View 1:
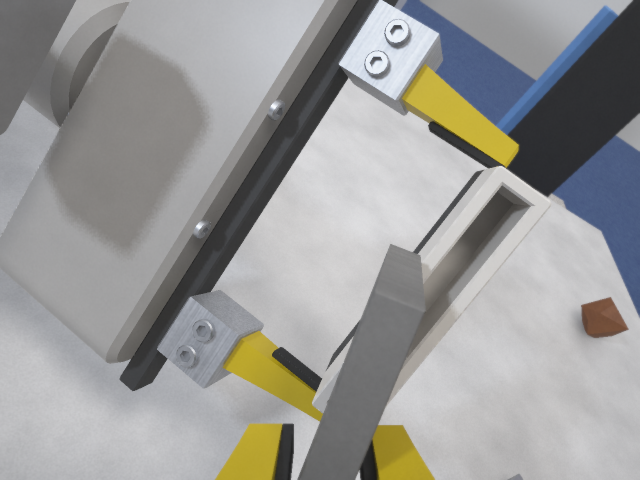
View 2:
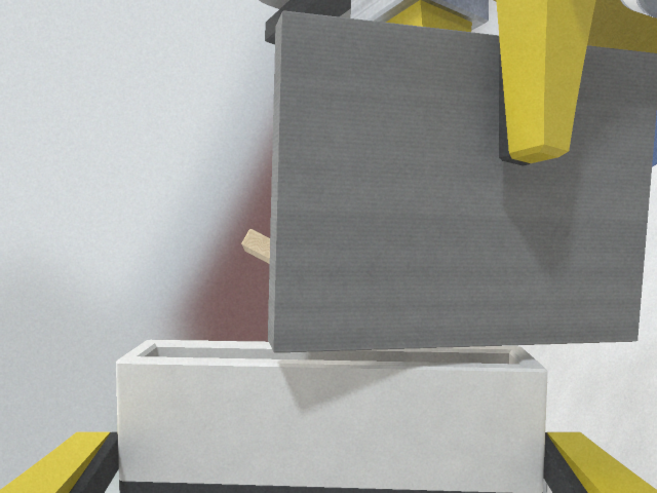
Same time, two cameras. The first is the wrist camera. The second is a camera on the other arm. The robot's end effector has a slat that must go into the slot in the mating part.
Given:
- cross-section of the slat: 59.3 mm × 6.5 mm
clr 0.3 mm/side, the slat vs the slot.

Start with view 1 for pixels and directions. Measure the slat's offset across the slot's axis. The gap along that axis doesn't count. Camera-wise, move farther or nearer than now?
Nearer
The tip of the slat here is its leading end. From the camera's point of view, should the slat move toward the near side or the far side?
Toward the near side.
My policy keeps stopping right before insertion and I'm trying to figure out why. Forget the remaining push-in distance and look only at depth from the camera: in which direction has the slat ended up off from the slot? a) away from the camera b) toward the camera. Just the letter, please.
a
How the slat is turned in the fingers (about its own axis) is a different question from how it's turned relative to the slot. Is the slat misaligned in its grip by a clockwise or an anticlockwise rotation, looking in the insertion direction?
Clockwise
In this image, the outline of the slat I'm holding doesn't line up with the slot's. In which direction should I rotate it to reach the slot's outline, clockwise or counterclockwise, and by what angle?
Clockwise, 16°.
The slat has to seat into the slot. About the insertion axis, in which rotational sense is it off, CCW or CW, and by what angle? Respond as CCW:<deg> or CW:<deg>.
CCW:16
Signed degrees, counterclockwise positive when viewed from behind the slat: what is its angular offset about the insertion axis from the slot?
+16
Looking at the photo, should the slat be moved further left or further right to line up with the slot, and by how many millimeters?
Further right, 14 mm
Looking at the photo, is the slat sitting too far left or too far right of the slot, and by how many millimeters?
Too far left, 14 mm
